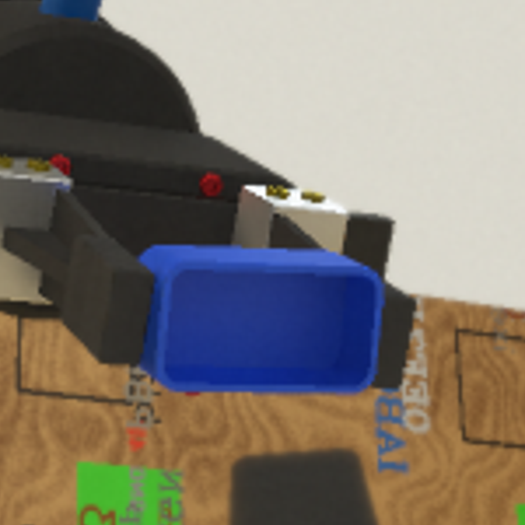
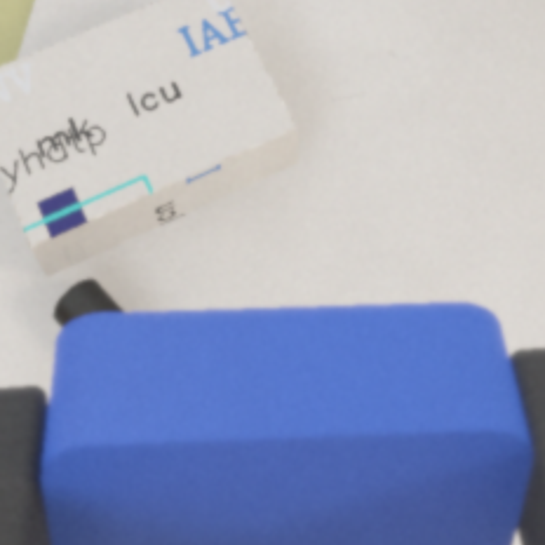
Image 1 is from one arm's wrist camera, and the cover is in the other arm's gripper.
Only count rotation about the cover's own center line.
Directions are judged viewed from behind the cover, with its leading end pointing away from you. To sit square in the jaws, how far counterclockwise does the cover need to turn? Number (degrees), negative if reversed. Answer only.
4
